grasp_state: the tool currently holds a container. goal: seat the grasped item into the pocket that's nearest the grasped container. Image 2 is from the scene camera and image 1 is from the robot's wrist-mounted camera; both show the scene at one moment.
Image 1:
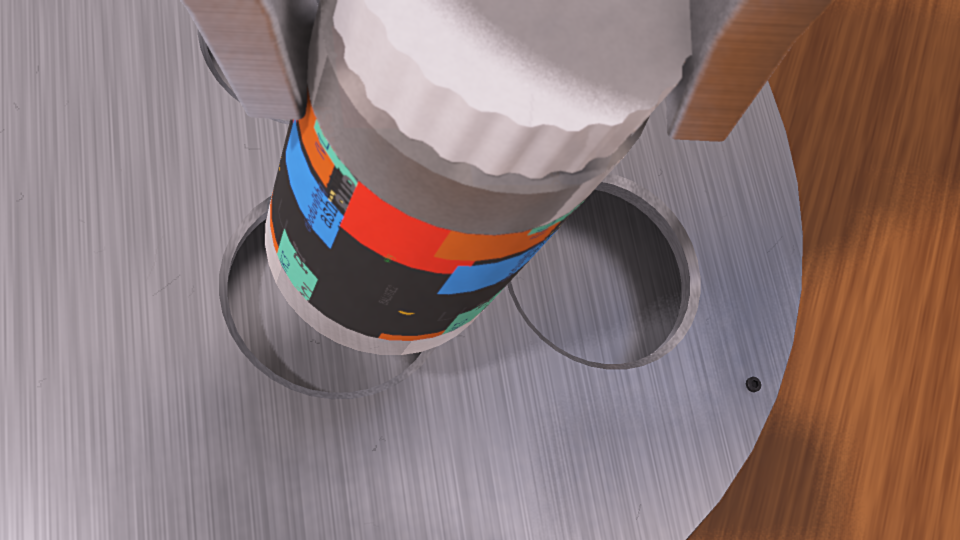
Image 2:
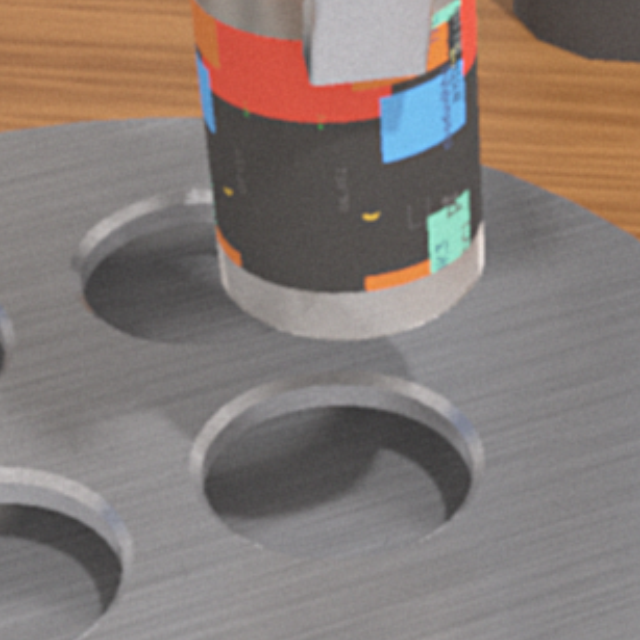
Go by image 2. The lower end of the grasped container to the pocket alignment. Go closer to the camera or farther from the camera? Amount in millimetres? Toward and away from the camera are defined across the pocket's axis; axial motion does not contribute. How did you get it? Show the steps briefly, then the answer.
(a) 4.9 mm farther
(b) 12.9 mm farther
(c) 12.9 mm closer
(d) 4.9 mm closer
Image 2: leading end at (352, 269), pocket at (337, 460)
Image 1: leading end at (383, 245), pocket at (338, 285)
Let g be the gap along the axis, d the offset away from image 2's camera, and s the offset to the right in image 2
s ≈ 3.9 mm
In image 2 it looks 34.2 mm out along the axis: 0.77 g + 0.64 d = 34.2
In image 1 it looks 5.3 mm across the axis (right is positive): 1.0 d + 0.09 s = 5.3
Solving: g = 40.3 mm, d = 4.9 mm
So: d
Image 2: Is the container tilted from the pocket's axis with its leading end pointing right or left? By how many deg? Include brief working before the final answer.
Leading end at (352, 269)
30 mm back along its center line: (342, 125)
If it were straight, that would be at (349, 127)
The difference has a component of 6.7 px left
At about 5.84 px/mm, that's 6.7 / 5.84 = 1.1 mm
Its top leans asin(1.1 / 30) = 2° that way, so its leading end points right
So: 2° right
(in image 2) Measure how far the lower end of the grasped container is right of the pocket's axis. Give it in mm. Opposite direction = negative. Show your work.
Leading end at (352, 269), pocket at (337, 460)
Gap along the axis ≈ 40.5 mm
Pushed straight in, it lands at (357, 443)
Its miss has a component of 20.9 px right
Scale that way ≈ 5.32 px/mm
Offset = 20.9 / 5.32 = 3.9 mm
So: 3.9
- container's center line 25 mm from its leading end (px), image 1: (413, 190)
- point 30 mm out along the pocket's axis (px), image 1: (357, 239)
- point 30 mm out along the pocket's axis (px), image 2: (332, 333)
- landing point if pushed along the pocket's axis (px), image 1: (353, 306)
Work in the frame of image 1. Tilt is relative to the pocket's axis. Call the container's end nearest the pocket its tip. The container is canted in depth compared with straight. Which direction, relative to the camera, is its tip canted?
Toward the camera
